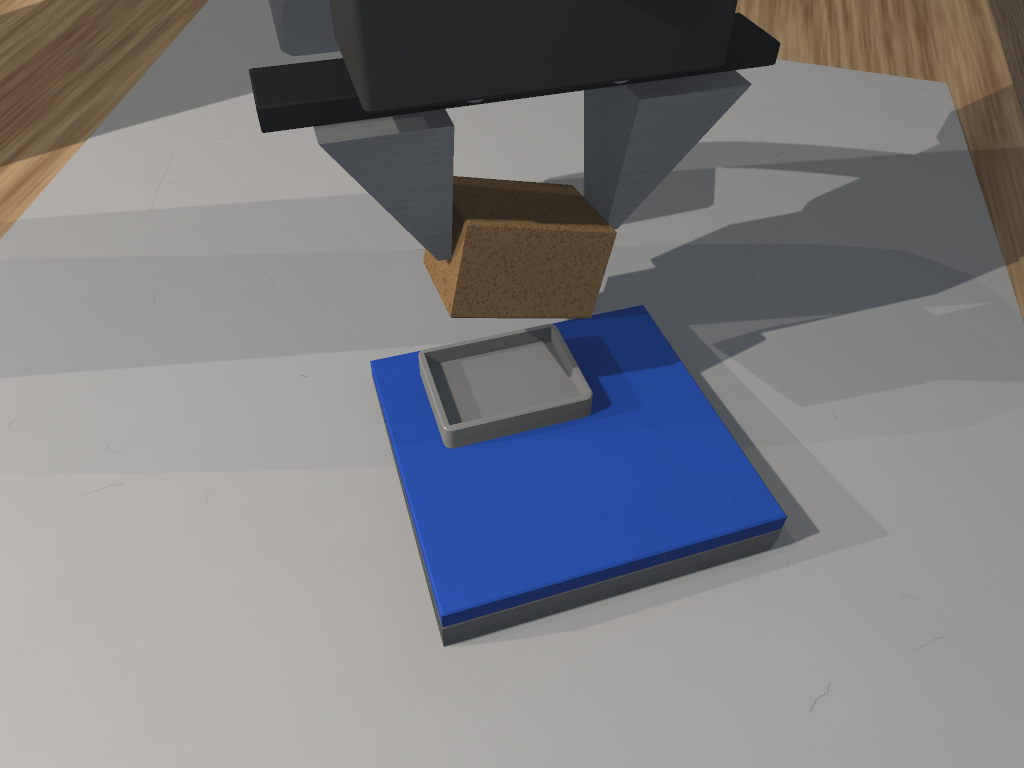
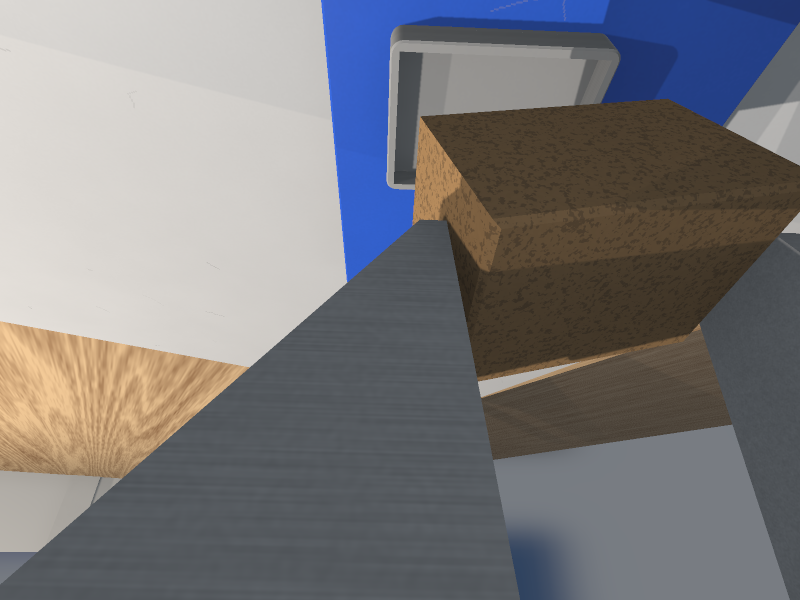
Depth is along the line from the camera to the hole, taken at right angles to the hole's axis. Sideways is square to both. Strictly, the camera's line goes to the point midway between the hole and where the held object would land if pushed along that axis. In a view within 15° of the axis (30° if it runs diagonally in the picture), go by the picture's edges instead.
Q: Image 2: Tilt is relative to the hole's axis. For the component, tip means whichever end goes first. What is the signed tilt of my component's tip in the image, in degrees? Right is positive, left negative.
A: -15°

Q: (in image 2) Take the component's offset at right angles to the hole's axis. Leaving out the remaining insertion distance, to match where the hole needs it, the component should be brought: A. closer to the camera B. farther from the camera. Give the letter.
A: B

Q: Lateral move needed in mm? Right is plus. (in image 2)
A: -3.4 mm

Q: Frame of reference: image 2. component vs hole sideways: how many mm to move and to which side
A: 3.4 mm, left

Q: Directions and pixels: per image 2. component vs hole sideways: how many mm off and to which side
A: 3.4 mm, right
